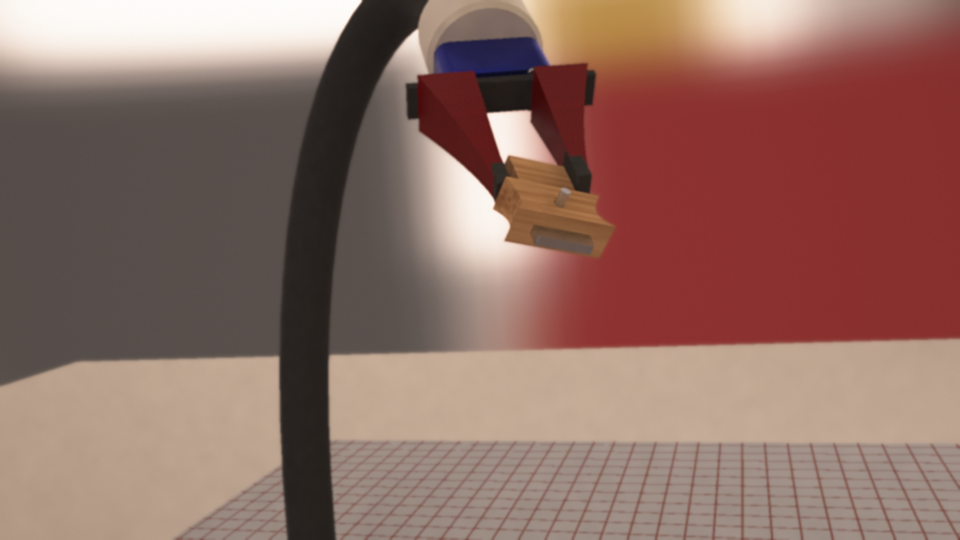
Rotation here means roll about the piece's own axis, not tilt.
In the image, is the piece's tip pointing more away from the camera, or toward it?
toward

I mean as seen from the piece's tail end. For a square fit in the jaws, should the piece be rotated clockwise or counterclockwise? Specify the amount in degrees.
19 degrees clockwise
